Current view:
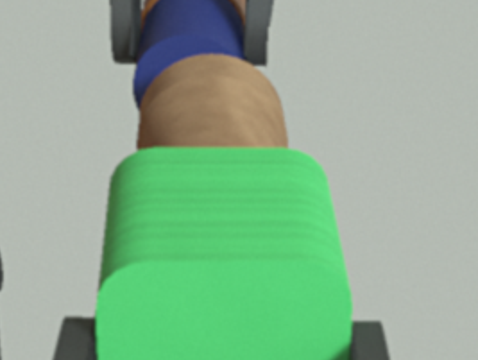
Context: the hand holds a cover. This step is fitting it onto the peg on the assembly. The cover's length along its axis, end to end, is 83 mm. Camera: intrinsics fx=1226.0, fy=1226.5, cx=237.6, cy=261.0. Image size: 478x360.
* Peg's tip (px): [188, 89]
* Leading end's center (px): [211, 121]
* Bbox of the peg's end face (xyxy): [132, 35, 244, 140]
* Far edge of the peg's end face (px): [185, 140]
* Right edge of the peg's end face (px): [245, 93]
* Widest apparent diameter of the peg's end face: 113 px
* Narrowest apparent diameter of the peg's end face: 105 px
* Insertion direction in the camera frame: [0.00, -0.49, 0.87]
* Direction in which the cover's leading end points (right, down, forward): [-0.04, -0.53, 0.85]
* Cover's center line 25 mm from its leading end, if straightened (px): [208, 179]
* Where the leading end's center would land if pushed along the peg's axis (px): [212, 100]

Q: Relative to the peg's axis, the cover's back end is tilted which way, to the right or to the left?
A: Right

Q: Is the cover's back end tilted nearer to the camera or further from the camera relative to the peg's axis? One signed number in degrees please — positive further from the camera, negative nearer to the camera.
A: 3

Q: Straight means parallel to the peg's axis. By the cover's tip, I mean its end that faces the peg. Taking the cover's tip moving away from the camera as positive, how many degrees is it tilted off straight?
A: -3°

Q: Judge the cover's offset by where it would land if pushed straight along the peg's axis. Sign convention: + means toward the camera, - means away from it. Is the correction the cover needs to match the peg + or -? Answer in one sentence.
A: The correction is +.

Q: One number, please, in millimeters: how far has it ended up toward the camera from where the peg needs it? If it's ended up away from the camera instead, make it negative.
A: -2.0 mm
